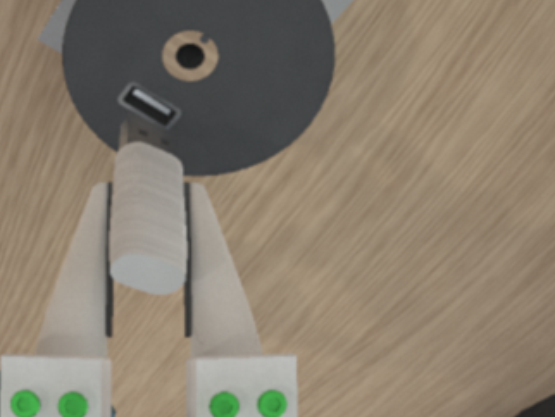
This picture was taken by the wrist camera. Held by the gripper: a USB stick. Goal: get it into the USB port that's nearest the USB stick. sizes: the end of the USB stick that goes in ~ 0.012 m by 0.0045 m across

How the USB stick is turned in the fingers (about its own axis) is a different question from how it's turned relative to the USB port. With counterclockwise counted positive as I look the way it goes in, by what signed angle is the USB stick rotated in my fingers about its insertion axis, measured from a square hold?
-28°

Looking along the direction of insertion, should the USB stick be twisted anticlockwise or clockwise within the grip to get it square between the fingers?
anticlockwise
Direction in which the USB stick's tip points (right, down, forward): [0.00, -0.67, 0.74]

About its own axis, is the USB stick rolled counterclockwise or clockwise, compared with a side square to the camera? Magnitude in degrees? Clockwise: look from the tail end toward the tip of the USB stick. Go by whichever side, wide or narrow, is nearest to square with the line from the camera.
28° clockwise
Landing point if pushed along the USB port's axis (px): (150, 113)
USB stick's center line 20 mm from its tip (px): (148, 189)
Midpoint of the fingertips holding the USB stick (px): (148, 185)
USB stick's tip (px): (148, 129)
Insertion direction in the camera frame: [0.05, -0.62, 0.78]

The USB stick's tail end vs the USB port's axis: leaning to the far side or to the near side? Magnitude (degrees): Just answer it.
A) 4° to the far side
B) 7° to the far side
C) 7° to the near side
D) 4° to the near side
A

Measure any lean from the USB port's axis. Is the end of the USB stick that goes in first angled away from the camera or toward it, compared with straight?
toward
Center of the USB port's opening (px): (149, 106)

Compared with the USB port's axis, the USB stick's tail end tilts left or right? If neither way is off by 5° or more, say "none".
none

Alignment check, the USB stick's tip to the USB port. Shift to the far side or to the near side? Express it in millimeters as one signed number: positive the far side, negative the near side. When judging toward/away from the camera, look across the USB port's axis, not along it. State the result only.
-2.0
